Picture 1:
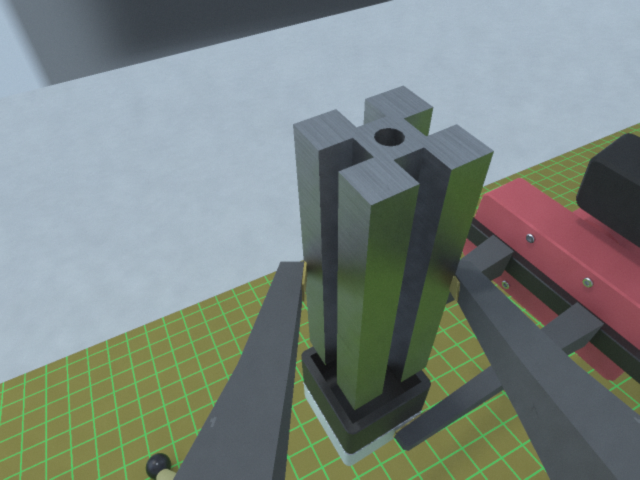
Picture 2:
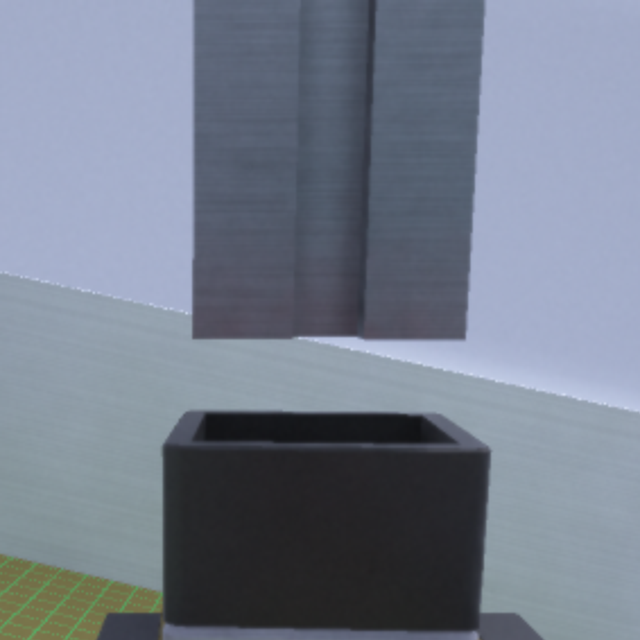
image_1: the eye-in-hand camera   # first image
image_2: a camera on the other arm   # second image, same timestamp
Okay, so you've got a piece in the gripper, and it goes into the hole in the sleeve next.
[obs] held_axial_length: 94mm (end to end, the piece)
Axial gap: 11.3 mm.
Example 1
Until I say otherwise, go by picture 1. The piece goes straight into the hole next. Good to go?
Yes. It's lined up and straight, so guide it straight in.

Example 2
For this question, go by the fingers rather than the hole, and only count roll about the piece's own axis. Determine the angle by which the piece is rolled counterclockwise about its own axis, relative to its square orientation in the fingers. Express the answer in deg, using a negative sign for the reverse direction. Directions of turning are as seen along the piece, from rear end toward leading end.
+31
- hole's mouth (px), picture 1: (364, 368)
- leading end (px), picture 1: (366, 353)
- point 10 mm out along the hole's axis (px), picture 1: (366, 355)
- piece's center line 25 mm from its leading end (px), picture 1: (370, 315)
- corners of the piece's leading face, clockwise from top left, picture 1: (309, 341), (376, 305), (426, 367), (354, 410)
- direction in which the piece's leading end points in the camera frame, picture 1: [0.02, 0.67, 0.74]
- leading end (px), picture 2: (321, 335)
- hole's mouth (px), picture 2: (318, 426)
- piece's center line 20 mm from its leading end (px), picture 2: (325, 165)
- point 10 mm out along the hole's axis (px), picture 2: (320, 346)
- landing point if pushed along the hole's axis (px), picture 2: (318, 426)
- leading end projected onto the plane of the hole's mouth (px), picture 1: (364, 368)
